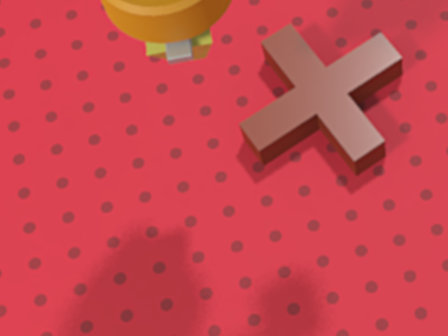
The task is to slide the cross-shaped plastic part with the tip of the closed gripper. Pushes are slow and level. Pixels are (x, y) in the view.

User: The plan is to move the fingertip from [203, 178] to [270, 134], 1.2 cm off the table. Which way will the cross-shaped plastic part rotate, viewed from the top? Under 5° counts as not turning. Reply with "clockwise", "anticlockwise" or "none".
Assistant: none
